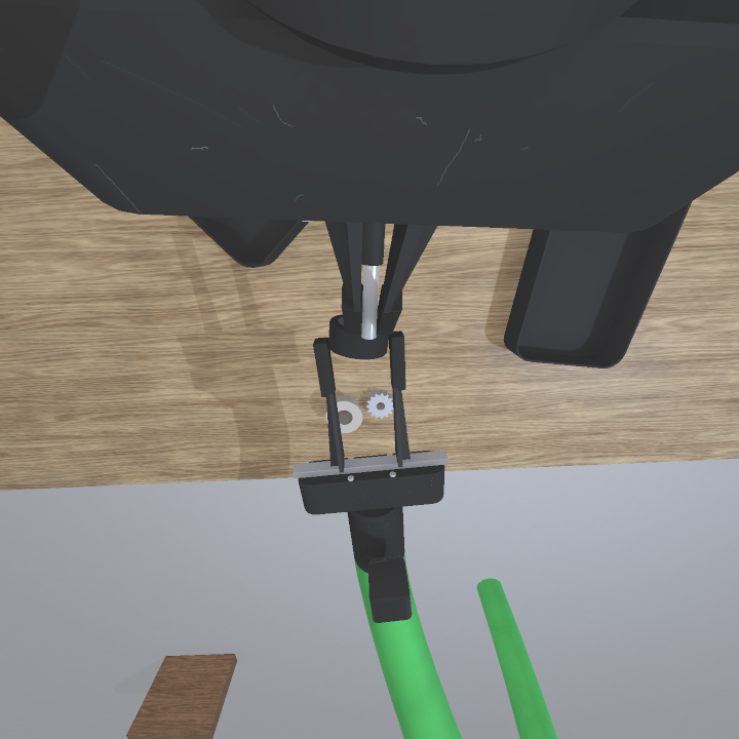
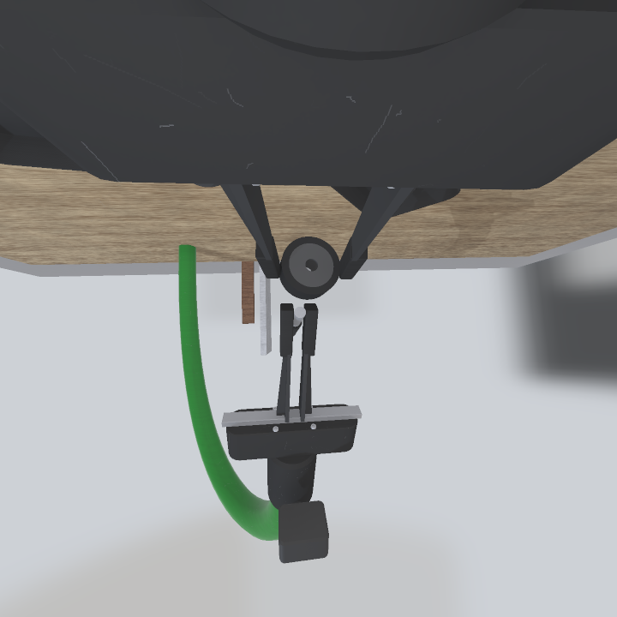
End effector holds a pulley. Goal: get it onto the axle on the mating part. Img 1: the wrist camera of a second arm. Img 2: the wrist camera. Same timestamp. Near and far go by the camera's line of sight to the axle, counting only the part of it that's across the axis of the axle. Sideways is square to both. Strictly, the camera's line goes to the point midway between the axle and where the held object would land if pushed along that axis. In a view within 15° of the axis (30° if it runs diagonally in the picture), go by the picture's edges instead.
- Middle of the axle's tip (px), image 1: (368,336)
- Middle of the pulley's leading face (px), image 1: (360,322)
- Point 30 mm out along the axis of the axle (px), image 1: (367,380)
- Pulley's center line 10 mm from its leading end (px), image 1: (359,336)
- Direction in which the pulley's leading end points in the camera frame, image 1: [0.12, -0.90, -0.43]
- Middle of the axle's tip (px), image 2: (300,312)
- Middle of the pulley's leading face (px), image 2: (306,273)
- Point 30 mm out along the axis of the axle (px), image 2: (305,301)
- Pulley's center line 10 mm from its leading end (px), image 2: (309,268)
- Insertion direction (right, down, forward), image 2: [-0.14, 0.22, 0.97]
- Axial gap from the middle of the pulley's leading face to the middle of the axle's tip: 2.1 mm
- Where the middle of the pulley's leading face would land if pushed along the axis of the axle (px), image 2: (305,274)
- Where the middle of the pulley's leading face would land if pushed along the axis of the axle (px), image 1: (360,319)
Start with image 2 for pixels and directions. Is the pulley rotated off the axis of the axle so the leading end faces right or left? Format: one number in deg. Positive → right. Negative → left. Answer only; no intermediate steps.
-6
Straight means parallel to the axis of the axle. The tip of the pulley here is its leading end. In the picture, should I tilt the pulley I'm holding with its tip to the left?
No
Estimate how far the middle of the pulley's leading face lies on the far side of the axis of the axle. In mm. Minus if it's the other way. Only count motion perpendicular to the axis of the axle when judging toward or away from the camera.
29.0
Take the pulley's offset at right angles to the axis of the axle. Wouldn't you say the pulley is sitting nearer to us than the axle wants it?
No
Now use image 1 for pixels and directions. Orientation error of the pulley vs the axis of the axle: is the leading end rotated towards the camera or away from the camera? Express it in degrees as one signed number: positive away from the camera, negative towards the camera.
3
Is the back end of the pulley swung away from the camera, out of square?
No
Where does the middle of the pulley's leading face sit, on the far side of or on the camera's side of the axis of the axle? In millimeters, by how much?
Far side, 29.3 mm
